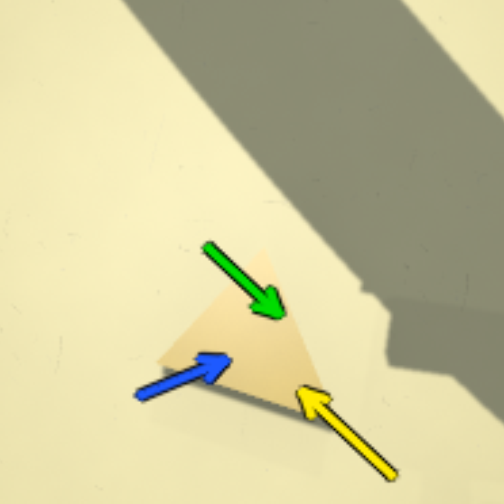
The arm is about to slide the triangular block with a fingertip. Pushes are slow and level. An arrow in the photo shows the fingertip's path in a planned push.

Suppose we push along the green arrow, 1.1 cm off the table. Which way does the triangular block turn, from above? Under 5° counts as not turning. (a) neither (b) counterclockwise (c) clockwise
c
